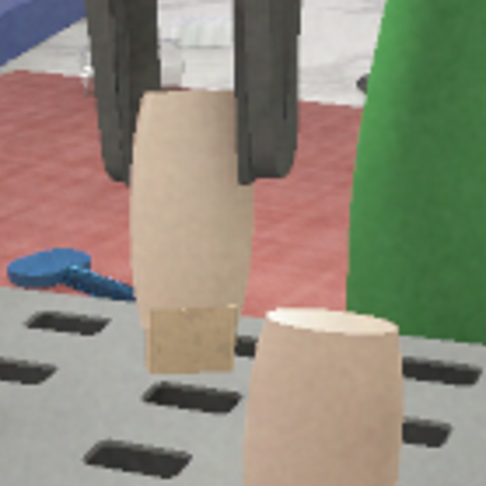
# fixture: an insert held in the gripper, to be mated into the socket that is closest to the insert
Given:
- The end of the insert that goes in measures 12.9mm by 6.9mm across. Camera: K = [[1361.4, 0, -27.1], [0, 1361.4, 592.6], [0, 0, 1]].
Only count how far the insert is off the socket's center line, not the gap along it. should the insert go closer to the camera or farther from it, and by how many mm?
farther from the camera, 5 mm

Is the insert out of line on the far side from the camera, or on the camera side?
On the camera side, 5 mm.

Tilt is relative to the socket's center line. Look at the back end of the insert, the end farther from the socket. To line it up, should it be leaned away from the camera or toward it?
Toward it

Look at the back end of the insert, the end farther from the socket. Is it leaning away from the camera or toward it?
Away
